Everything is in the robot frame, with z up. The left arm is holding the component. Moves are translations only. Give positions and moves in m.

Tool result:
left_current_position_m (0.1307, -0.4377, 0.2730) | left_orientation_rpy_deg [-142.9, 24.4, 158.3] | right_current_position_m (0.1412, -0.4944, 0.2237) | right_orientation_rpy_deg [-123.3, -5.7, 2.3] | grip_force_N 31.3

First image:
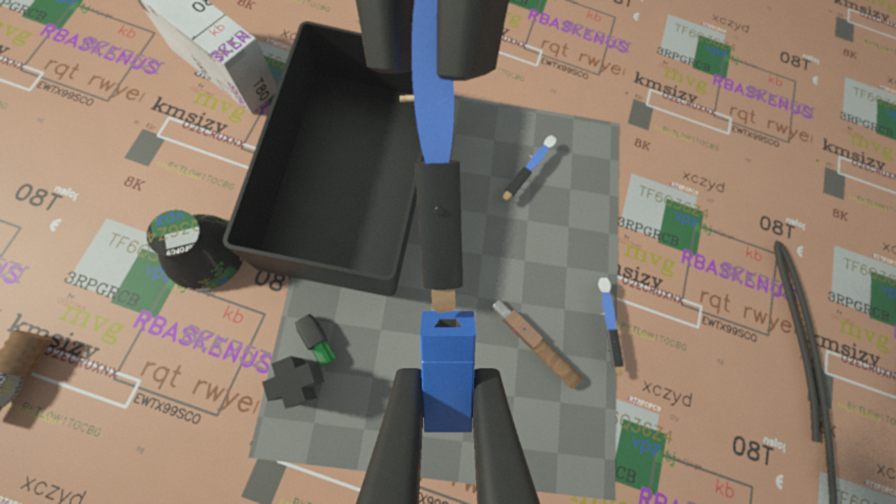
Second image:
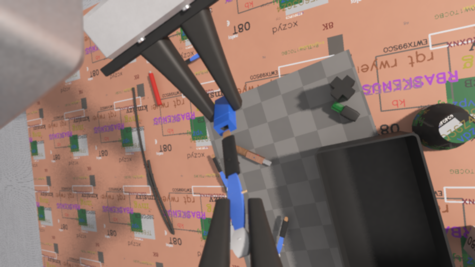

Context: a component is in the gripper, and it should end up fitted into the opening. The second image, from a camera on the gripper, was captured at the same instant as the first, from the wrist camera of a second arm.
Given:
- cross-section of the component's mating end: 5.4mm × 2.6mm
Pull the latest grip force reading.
31.3 N
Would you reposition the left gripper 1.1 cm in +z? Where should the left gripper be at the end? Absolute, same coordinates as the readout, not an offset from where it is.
(0.1307, -0.4377, 0.2840)
